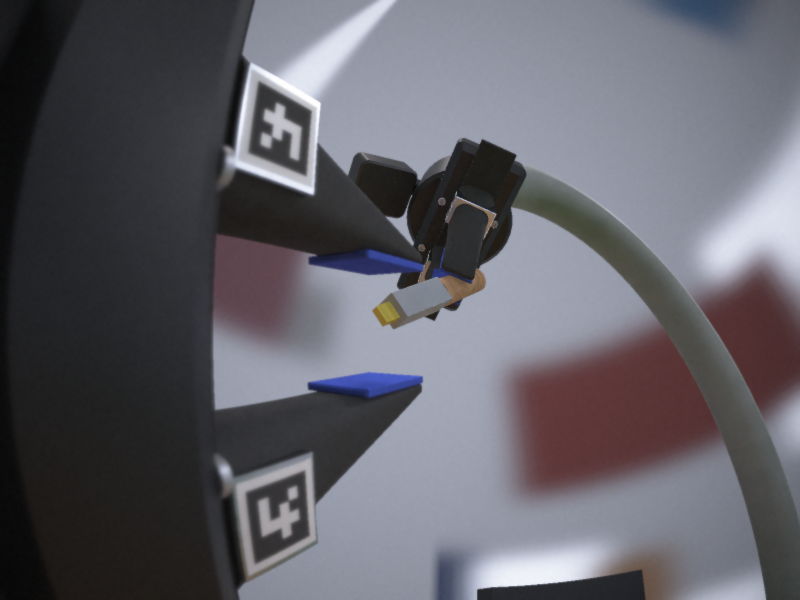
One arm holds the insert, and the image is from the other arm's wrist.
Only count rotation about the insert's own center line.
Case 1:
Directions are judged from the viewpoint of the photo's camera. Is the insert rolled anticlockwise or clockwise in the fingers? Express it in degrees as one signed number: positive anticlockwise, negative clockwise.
-19

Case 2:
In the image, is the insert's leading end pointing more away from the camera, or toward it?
Toward
